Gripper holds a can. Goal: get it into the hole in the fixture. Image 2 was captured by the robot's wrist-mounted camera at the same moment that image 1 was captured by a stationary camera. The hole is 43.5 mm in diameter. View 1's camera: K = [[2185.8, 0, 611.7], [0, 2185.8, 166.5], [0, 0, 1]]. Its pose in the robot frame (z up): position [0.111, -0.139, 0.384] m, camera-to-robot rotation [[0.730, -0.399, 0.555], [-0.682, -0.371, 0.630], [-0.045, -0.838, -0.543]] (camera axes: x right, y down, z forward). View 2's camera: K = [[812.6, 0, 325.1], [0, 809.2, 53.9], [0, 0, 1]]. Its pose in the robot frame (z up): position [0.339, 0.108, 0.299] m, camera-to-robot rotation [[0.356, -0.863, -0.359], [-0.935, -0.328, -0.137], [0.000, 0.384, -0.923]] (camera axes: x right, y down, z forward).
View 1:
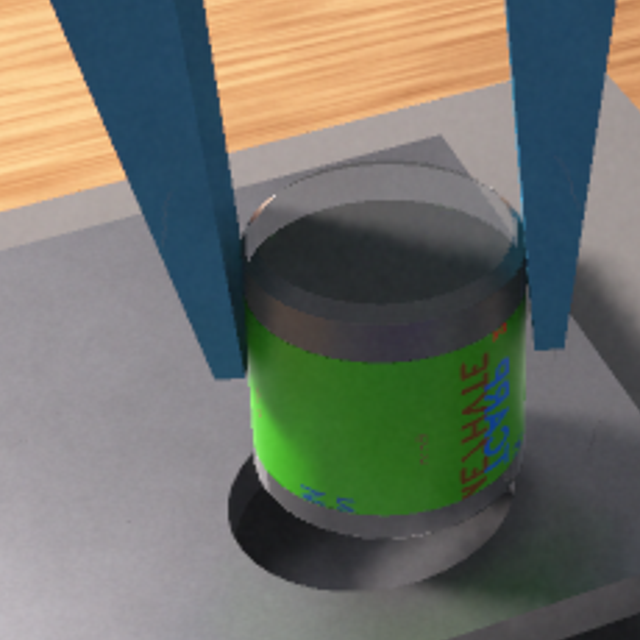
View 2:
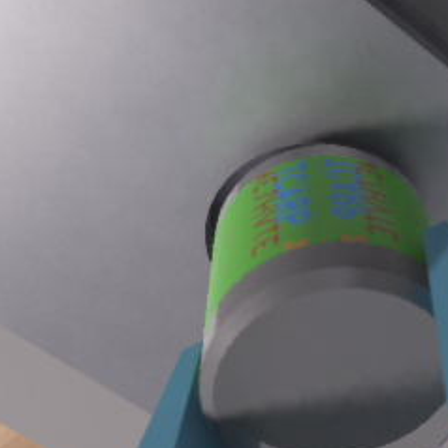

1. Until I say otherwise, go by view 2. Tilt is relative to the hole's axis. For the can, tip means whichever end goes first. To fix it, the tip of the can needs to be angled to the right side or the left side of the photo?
It needs to be angled to the right side.
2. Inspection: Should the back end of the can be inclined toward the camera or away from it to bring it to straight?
The back end should be inclined 3° away from the camera.
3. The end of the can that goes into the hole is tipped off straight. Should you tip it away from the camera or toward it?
toward
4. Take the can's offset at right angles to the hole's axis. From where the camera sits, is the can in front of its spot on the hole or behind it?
in front
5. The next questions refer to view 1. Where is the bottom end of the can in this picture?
(390, 457)
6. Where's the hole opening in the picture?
(371, 490)
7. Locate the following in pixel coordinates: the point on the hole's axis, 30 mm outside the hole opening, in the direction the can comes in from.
(349, 332)
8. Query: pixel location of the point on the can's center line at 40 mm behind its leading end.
(384, 239)
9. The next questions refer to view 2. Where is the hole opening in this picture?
(314, 239)
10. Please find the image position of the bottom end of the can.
(322, 235)
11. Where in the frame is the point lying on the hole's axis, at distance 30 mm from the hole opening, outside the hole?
(312, 348)
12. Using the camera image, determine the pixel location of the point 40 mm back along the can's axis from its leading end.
(339, 385)
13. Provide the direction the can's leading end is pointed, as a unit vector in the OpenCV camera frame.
[-0.07, -0.34, 0.94]
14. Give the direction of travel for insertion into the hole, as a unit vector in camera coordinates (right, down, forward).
[0.00, -0.38, 0.92]
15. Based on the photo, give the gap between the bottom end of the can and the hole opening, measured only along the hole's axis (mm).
4 mm
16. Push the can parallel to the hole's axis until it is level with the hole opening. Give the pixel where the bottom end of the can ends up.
(322, 223)
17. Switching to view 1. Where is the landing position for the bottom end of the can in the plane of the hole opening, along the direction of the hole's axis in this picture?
(392, 477)
